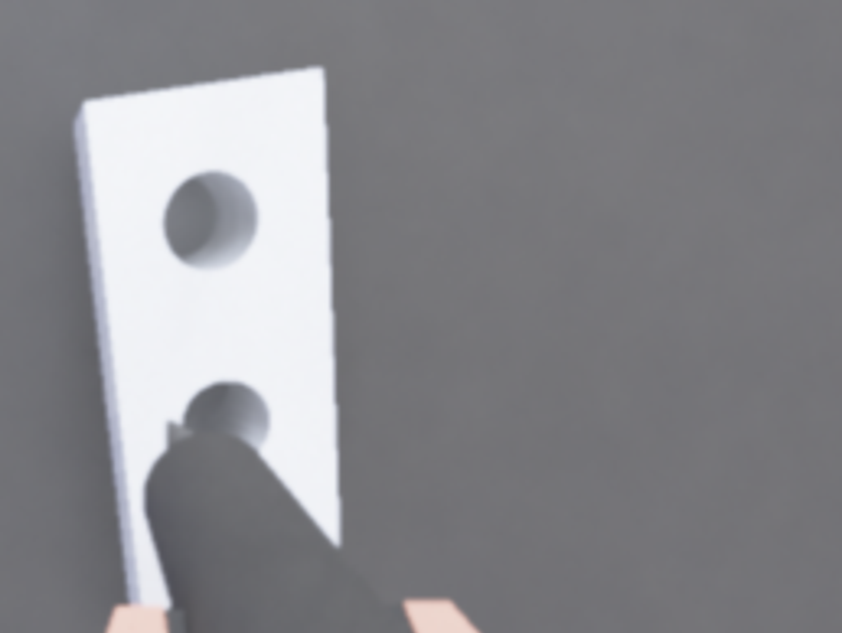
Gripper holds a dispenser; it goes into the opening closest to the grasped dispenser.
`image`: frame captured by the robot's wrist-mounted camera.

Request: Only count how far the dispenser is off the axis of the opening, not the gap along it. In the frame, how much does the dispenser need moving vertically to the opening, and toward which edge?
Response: 2.4 mm, toward the bottom edge
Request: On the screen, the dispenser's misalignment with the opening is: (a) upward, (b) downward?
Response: (a) upward
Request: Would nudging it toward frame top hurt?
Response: Yes
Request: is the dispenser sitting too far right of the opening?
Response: no
